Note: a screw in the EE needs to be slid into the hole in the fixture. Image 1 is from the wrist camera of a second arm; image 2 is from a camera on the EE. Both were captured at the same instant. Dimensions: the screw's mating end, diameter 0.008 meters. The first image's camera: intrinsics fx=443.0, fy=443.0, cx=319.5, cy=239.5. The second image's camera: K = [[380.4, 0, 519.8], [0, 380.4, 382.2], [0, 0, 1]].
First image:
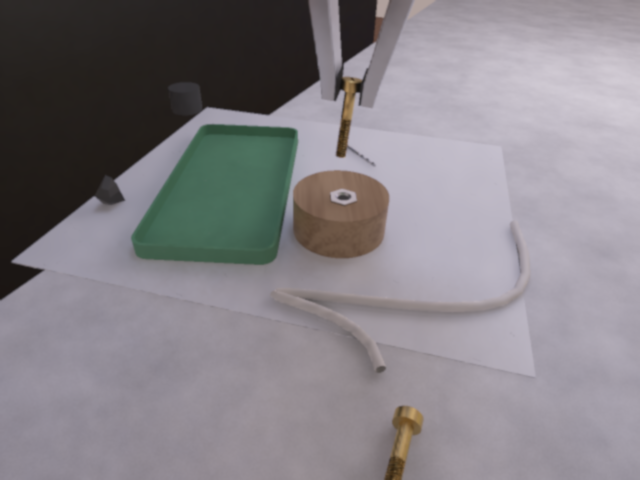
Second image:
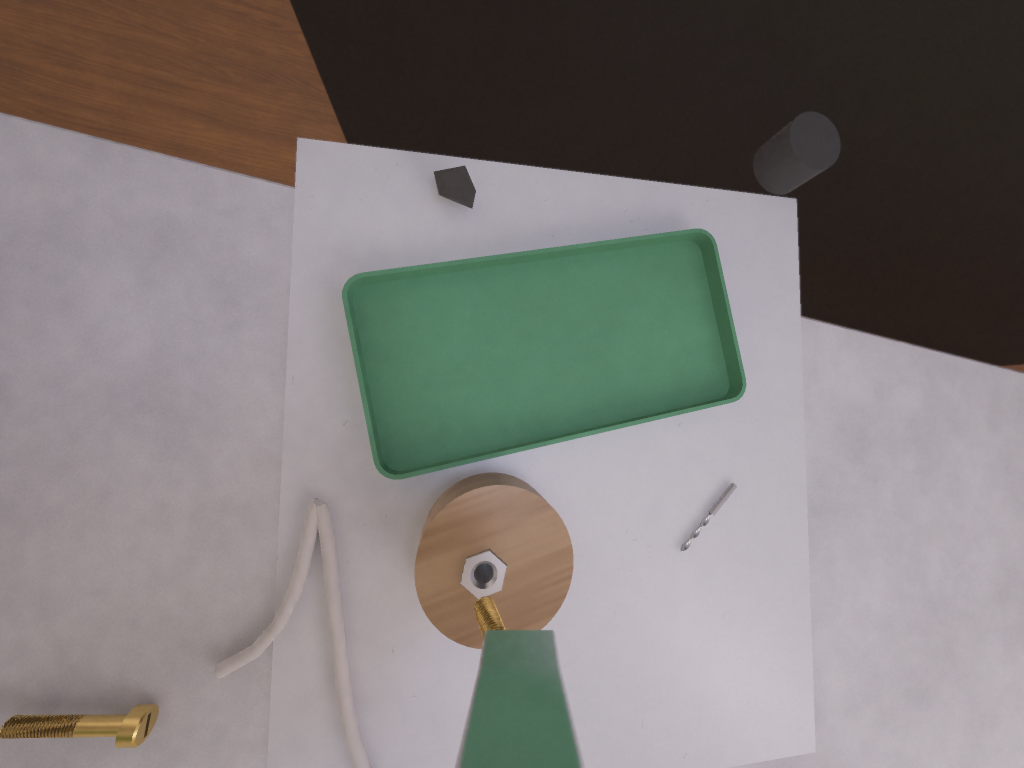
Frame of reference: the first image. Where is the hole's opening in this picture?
x=343, y=196
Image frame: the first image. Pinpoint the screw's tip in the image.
x=340, y=156
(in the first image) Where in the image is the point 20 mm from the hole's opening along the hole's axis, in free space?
x=344, y=173
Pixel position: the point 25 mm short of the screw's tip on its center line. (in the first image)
x=345, y=122
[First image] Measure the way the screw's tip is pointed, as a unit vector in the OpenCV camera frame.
[-0.12, 0.85, 0.52]
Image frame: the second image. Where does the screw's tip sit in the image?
x=484, y=606
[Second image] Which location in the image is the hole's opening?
x=484, y=575
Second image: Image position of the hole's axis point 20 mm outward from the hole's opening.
x=488, y=596
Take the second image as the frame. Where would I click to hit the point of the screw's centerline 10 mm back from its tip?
x=490, y=622
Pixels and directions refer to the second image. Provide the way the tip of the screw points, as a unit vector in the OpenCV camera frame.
[-0.30, -0.01, 0.95]
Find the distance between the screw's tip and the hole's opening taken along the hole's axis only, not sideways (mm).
35.1
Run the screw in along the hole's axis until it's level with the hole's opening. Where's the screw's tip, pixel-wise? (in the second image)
x=478, y=567
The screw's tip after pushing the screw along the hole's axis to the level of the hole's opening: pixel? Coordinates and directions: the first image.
x=337, y=197
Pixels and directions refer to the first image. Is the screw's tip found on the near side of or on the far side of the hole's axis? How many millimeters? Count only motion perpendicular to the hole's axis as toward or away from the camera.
2.2 mm to the near side
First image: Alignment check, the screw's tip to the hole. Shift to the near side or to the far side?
far side
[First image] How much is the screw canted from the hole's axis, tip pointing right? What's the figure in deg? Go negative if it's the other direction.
-5
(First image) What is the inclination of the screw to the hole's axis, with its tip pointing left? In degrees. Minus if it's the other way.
+5
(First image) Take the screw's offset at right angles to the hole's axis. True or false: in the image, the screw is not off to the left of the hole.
False
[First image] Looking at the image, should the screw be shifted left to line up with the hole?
No
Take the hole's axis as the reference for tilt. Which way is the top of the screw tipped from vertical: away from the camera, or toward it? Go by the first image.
away
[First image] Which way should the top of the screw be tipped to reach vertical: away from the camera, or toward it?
toward
